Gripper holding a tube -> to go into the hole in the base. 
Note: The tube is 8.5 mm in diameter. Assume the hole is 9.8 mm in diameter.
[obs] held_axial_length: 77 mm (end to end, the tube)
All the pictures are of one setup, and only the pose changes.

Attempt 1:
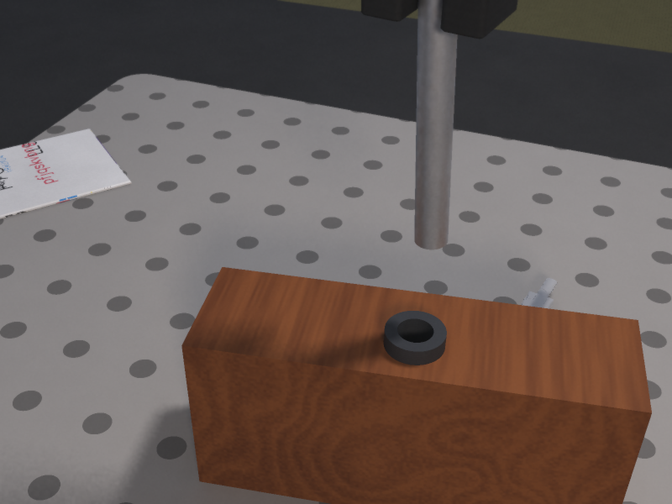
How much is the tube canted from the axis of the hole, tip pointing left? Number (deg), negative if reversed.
-3
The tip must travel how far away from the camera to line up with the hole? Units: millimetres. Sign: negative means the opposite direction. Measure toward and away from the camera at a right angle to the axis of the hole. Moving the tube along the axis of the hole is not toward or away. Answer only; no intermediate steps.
-4.2
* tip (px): (431, 239)
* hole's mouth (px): (415, 330)
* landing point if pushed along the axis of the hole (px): (423, 321)
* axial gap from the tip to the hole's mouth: 26.9 mm

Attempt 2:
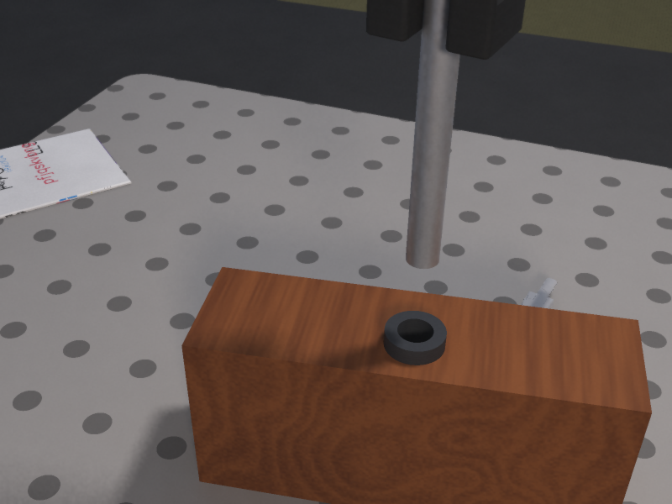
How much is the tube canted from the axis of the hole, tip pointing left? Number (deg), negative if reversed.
0
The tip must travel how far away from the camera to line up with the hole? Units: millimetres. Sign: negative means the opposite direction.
0.1
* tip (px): (422, 258)
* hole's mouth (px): (415, 330)
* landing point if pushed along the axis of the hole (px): (416, 330)
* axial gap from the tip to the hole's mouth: 23.8 mm

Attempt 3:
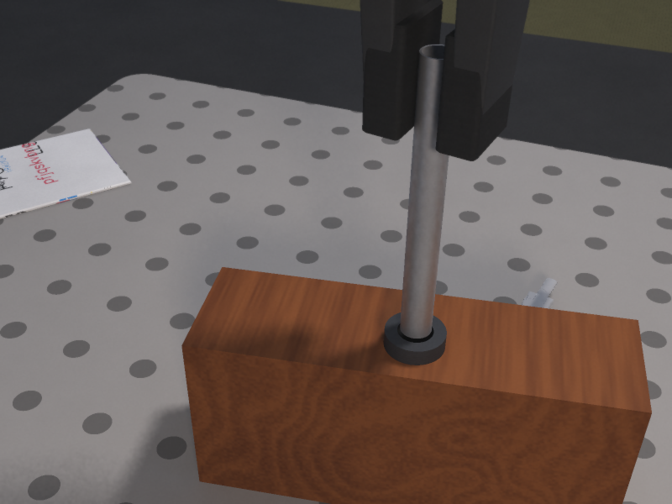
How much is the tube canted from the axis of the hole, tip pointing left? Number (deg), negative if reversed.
0
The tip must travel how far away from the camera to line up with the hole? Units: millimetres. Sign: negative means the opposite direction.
0.0
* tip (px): (415, 328)
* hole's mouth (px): (415, 330)
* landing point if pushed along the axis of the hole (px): (415, 330)
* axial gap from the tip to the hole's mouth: 0.9 mm

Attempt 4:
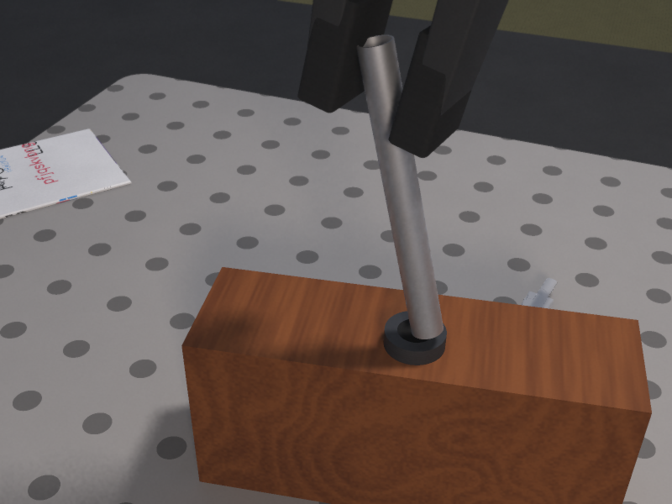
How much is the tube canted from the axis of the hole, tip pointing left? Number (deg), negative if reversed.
-13
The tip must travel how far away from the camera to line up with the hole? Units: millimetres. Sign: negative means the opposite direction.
3.0
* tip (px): (427, 329)
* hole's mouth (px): (415, 330)
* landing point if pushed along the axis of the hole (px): (426, 339)
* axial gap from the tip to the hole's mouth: 3.3 mm

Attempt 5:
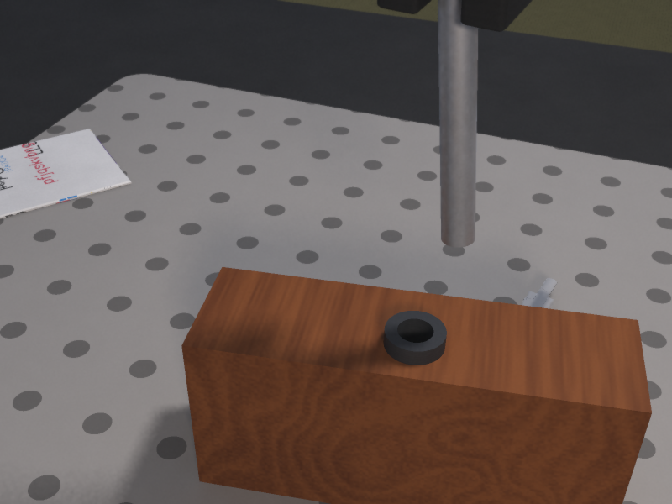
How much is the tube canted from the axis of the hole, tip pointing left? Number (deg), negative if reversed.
-5
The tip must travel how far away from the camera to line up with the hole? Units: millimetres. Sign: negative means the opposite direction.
-3.3
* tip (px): (458, 238)
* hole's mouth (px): (415, 330)
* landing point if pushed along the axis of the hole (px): (448, 325)
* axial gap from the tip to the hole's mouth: 28.7 mm

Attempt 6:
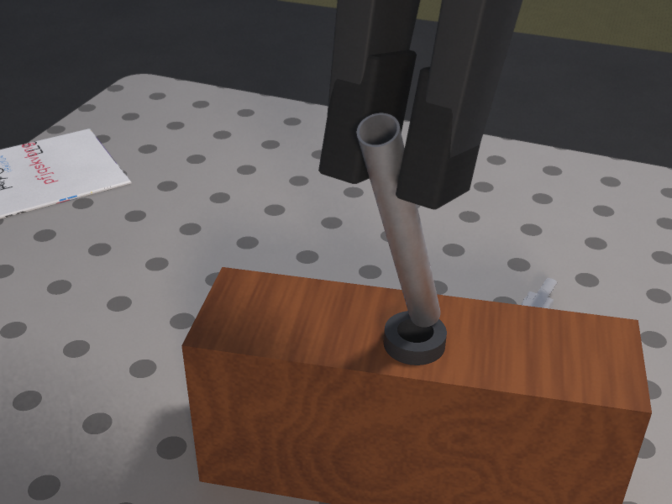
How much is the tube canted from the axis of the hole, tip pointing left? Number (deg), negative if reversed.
-9
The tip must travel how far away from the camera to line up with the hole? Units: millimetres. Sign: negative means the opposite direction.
-5.2
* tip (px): (424, 313)
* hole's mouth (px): (415, 330)
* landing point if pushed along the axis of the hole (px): (424, 318)
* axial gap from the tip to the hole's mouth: 2.0 mm

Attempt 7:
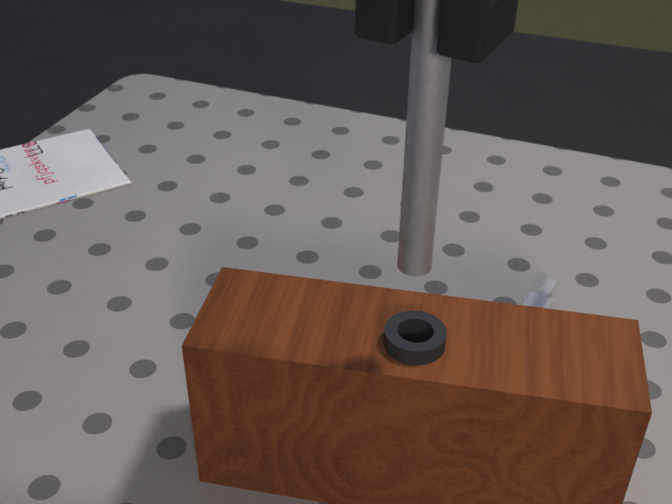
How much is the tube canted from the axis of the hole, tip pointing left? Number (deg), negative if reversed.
0
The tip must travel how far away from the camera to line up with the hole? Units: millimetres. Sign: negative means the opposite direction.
5.0
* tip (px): (414, 265)
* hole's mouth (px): (415, 330)
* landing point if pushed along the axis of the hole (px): (408, 342)
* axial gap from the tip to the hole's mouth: 25.0 mm

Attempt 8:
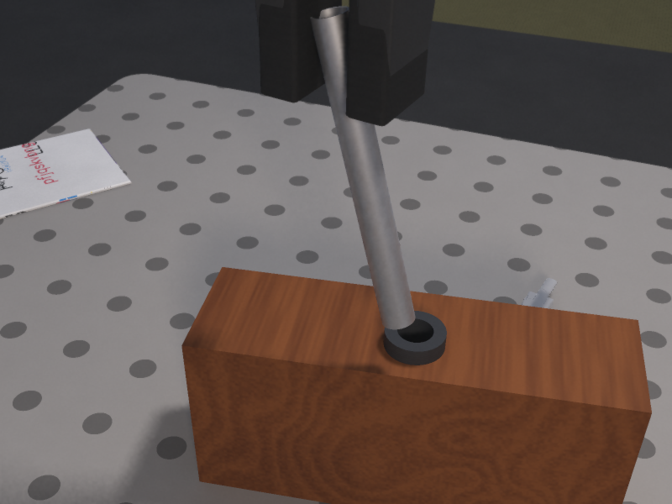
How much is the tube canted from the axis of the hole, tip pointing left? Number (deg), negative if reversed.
-14
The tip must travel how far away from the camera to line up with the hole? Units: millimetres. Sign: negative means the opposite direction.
10.3
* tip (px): (398, 319)
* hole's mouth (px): (415, 330)
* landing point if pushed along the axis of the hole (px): (396, 355)
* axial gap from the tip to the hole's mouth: 12.0 mm
